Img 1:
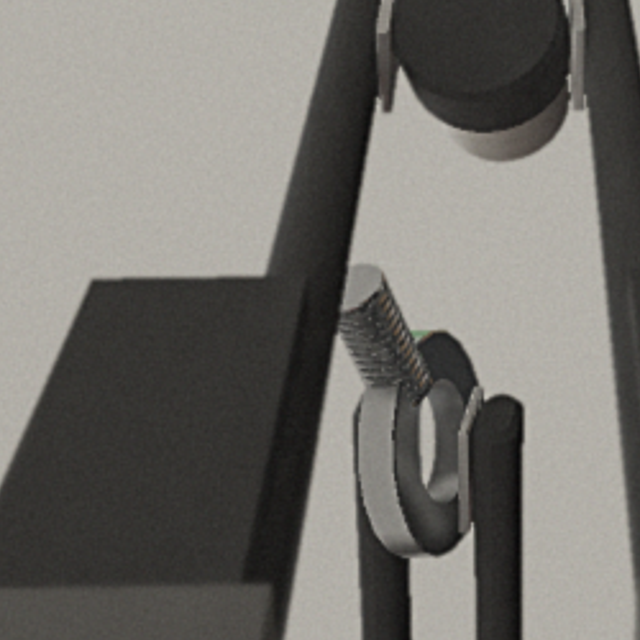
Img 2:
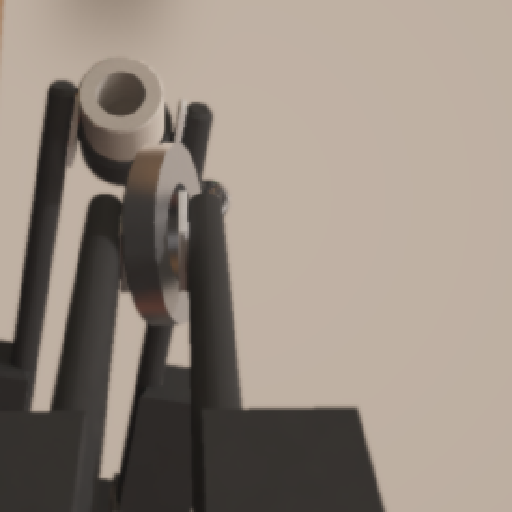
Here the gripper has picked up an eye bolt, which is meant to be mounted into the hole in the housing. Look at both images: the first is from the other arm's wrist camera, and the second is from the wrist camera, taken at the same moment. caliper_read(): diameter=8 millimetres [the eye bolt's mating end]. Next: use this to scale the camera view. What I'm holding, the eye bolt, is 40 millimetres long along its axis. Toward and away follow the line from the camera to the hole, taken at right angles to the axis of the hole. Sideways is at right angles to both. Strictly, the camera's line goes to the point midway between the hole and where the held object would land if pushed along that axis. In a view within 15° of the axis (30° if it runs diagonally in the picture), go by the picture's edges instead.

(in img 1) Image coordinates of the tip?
(352, 285)

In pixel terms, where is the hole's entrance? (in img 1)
(504, 100)

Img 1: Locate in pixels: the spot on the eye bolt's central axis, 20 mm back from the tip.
(408, 404)

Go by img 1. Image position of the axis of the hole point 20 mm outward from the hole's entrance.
(524, 157)

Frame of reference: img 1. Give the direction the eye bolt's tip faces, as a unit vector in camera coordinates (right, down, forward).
[-0.28, -0.82, -0.49]

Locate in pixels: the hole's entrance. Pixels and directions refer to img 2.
(120, 93)

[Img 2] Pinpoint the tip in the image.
(208, 200)

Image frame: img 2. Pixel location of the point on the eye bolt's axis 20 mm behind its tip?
(177, 224)

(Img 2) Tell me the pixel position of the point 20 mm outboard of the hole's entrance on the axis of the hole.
(114, 40)

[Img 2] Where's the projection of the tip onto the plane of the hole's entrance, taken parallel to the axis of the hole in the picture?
(207, 208)

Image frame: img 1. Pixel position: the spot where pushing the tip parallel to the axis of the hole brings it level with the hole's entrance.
(344, 275)

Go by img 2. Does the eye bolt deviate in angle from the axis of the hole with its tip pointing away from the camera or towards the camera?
away

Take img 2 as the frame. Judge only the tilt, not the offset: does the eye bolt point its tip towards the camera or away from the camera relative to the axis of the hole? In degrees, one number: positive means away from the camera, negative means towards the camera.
+31

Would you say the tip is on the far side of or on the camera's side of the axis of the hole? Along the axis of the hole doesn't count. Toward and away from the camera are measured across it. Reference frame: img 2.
camera's side

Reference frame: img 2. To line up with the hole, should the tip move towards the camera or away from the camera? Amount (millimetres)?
23 mm away

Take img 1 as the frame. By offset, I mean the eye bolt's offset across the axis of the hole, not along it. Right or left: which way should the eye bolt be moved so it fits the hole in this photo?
right

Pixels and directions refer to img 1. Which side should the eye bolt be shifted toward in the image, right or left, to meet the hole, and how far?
Right, 26 mm

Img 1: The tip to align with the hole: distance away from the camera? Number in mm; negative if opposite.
+9

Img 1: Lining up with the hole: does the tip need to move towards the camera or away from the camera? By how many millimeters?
9 mm away
